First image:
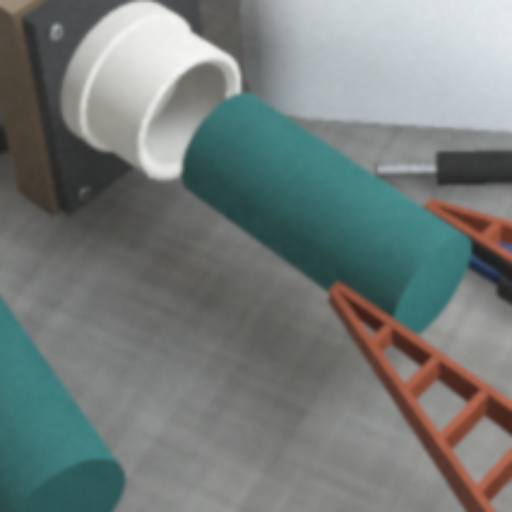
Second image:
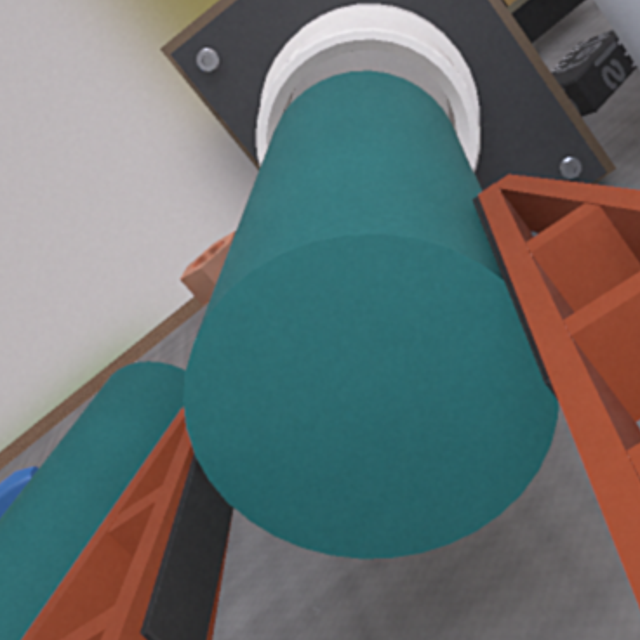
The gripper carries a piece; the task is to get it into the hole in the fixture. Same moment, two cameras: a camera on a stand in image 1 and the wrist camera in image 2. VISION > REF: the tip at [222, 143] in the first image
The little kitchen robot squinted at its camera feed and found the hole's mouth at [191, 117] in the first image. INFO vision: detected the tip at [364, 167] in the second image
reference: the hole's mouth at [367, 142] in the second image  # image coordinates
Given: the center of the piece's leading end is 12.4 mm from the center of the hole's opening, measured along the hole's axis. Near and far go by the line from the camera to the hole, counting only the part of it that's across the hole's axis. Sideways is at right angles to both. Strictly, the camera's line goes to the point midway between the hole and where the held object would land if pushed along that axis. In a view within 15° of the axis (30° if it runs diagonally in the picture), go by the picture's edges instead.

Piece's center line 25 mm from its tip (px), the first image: [292, 192]
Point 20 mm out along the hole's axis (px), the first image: [245, 152]
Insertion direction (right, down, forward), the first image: [-0.74, -0.43, 0.51]
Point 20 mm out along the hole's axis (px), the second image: [366, 172]
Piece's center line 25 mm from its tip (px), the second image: [365, 220]
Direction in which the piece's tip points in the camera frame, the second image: [0.01, -0.36, 0.93]
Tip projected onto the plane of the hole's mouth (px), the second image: [365, 149]
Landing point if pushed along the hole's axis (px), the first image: [189, 121]

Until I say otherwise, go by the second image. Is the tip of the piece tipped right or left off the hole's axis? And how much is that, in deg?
Left, 1°

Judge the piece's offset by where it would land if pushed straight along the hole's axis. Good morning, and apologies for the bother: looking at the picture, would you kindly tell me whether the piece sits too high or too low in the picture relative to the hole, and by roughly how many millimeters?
Too low, by 1.2 mm

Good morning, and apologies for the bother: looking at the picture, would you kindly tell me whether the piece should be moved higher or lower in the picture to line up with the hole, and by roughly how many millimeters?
Higher, by 1.2 mm

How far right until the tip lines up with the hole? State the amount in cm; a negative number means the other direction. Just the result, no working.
0.04

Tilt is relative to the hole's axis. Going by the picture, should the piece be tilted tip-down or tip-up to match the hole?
tip-down

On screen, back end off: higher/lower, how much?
Lower, 2°
